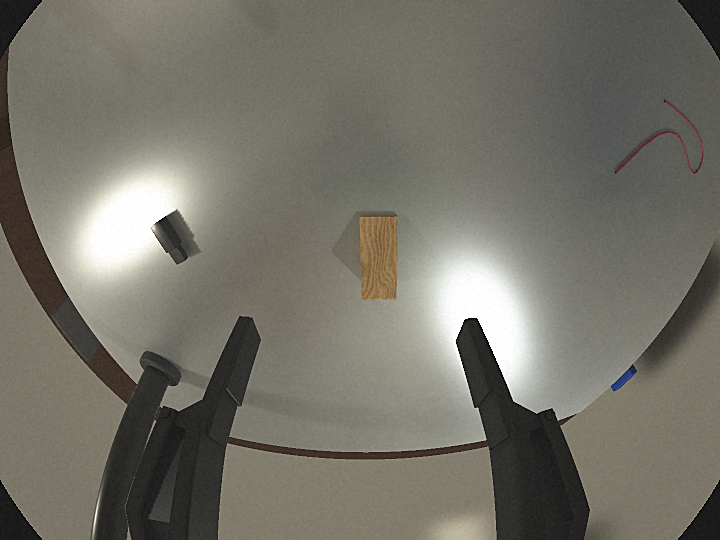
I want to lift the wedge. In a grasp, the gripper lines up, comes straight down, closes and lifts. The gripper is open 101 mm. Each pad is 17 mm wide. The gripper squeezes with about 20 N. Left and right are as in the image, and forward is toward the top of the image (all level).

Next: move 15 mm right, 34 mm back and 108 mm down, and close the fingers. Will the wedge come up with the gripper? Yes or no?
Yes
